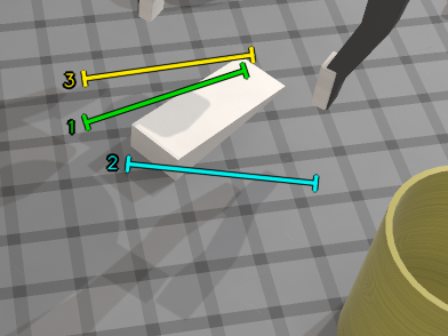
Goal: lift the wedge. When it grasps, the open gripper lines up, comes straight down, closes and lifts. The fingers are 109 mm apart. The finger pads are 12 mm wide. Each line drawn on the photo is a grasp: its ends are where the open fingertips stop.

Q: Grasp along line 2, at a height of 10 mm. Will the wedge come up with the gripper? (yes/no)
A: no
